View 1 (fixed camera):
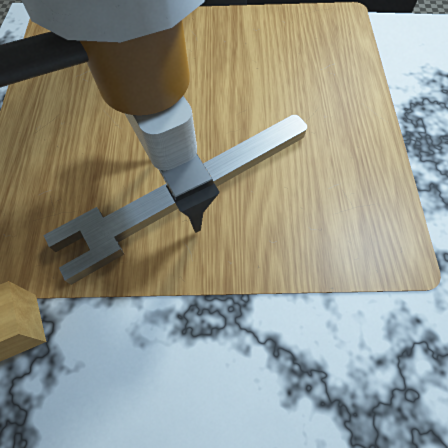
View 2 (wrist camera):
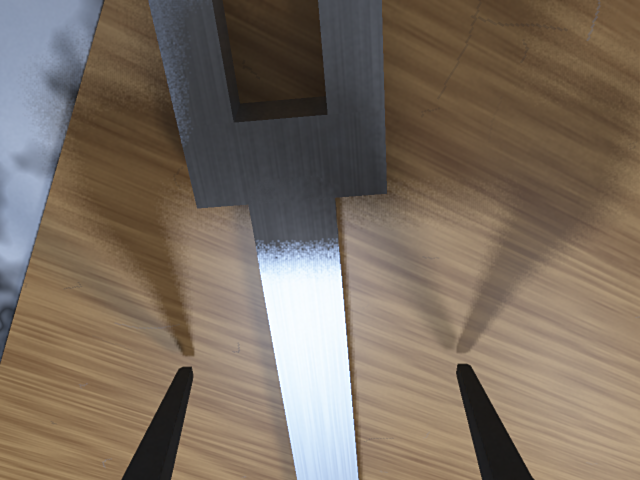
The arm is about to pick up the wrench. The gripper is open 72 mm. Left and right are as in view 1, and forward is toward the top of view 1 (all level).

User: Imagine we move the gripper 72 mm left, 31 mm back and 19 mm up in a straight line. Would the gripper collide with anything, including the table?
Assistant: No.
